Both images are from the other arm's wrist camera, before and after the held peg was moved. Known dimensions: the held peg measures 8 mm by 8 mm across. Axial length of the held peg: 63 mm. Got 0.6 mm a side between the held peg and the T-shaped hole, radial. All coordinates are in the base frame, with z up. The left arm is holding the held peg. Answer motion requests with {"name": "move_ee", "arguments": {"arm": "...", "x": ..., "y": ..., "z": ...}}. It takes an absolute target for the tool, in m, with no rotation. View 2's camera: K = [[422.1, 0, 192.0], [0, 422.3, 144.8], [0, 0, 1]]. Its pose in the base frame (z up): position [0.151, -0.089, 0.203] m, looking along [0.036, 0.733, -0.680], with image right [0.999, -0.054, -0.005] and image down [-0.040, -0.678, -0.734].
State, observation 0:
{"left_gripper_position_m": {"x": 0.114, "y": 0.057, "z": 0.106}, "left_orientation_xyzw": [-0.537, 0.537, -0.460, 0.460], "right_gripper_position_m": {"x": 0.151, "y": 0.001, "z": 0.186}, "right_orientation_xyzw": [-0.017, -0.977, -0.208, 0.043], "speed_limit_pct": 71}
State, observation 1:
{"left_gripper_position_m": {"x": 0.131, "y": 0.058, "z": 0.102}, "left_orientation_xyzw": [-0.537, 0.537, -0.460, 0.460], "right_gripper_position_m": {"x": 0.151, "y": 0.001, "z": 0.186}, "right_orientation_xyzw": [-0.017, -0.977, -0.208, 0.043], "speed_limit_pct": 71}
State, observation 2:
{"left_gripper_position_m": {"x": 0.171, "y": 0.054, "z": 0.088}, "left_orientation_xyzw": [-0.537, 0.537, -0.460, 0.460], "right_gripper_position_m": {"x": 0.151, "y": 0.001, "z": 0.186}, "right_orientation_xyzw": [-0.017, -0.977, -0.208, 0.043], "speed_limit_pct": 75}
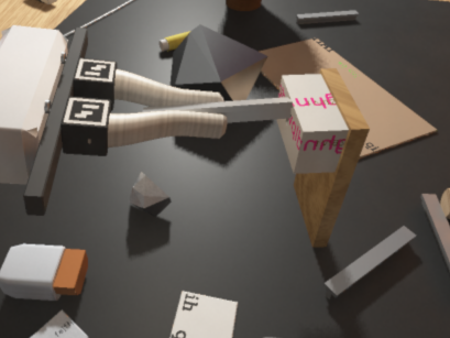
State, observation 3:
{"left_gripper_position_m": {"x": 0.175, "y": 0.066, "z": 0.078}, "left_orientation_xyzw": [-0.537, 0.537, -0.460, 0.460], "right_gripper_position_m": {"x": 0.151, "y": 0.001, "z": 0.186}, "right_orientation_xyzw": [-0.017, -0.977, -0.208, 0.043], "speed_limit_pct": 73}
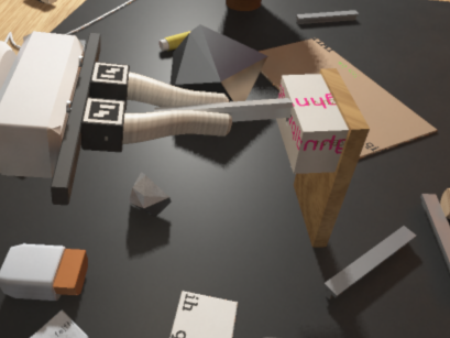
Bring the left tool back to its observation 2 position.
{"name": "move_ee", "arguments": {"arm": "left", "x": 0.171, "y": 0.054, "z": 0.088}}
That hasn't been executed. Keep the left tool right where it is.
{"name": "move_ee", "arguments": {"arm": "left", "x": 0.175, "y": 0.066, "z": 0.078}}
